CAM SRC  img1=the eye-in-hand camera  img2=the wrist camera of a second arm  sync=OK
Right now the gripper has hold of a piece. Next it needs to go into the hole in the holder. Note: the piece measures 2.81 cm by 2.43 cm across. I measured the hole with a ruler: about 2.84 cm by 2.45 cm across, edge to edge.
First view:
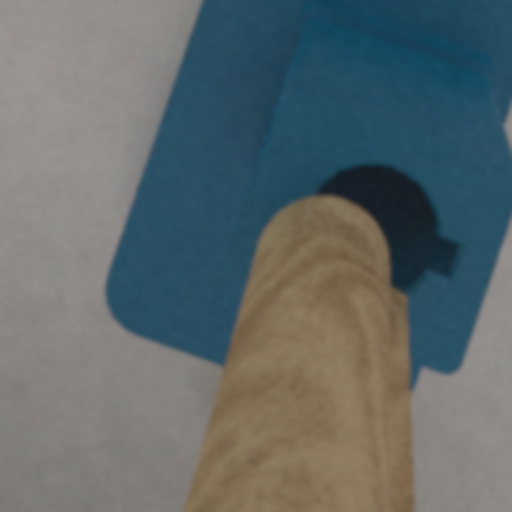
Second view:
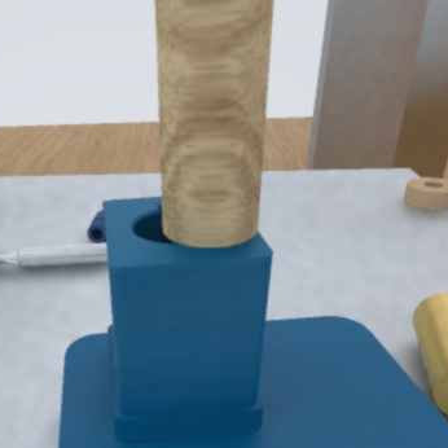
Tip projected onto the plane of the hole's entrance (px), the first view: [322, 260]
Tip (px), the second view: [209, 229]
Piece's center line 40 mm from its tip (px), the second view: [212, 58]
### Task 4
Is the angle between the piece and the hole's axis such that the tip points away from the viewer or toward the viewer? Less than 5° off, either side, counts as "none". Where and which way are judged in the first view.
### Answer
none
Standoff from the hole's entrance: 1 mm
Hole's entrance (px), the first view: [370, 233]
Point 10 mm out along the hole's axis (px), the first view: [369, 268]
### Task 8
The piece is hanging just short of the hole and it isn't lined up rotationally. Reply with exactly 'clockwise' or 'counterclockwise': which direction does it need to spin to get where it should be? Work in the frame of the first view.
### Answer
counterclockwise
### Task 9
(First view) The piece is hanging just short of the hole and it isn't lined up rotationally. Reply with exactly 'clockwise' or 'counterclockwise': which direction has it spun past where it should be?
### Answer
clockwise
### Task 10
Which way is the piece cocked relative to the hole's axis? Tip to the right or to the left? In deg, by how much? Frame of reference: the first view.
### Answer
0°
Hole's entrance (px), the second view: [177, 224]
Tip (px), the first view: [322, 262]
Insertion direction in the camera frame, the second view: [0.05, 0.85, 0.52]
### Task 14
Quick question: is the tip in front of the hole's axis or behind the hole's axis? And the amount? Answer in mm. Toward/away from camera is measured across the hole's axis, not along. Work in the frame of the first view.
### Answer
Behind, 5 mm
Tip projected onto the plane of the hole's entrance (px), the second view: [209, 231]
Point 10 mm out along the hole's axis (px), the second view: [177, 188]
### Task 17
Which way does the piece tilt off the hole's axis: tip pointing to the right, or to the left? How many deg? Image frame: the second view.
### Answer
Right, 1°
